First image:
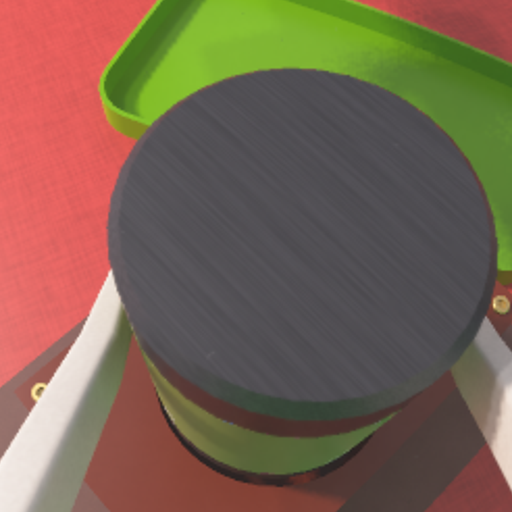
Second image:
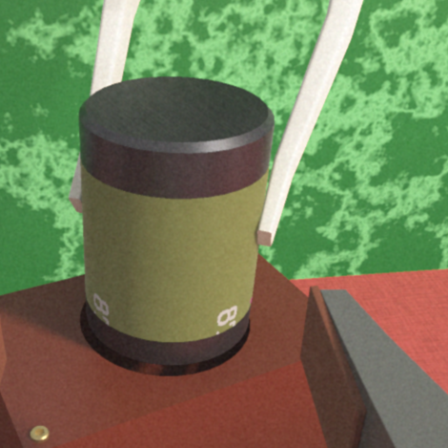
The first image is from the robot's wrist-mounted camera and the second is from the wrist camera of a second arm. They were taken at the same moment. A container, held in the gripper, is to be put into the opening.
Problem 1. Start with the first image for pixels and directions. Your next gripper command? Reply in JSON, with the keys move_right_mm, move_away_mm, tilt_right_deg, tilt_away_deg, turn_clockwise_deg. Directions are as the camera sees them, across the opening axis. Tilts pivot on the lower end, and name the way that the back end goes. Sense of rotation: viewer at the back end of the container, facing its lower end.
{"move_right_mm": 0.8, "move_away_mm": 0.3, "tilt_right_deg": 0, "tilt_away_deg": 0, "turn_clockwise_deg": 0}
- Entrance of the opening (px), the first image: (274, 365)
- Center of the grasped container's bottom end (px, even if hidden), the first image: (271, 364)
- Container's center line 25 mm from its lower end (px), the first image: (280, 331)
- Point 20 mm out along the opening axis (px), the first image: (281, 341)
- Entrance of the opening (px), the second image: (164, 316)
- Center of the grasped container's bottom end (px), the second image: (167, 314)
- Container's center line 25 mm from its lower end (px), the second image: (170, 254)
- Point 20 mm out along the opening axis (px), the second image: (166, 269)
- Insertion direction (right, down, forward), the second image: [-0.02, 0.84, 0.55]
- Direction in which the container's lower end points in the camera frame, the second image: [-0.02, 0.84, 0.55]
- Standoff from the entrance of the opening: 1.4 mm
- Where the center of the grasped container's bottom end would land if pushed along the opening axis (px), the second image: (167, 317)
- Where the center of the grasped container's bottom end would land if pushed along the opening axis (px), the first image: (271, 366)
